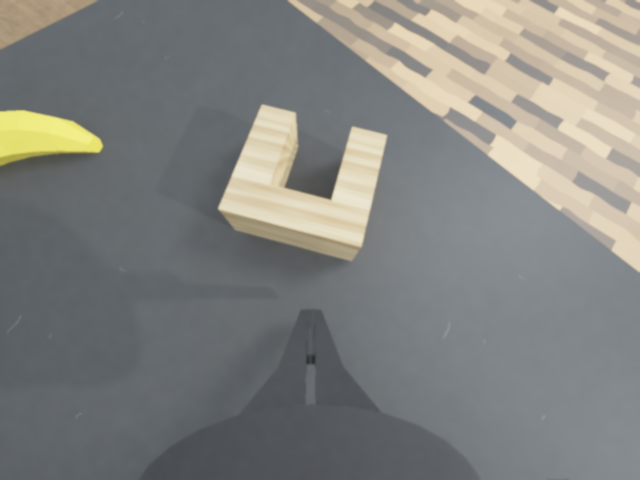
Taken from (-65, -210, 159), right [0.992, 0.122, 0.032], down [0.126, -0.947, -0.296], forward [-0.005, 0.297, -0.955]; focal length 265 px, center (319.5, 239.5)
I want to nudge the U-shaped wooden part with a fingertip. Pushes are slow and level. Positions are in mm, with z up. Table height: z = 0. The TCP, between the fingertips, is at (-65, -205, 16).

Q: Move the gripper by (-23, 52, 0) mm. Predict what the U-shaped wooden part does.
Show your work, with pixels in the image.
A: The push goes from (311, 313) to (282, 215).
In the image, it goes mostly up.
The center of mass is at (305, 191).
The push's line passes left of the center of mass.
Pushing up, left of the center of mass, turns it clockwise.
Answer: It slides, and turns clockwise by about 10° (seen from above).
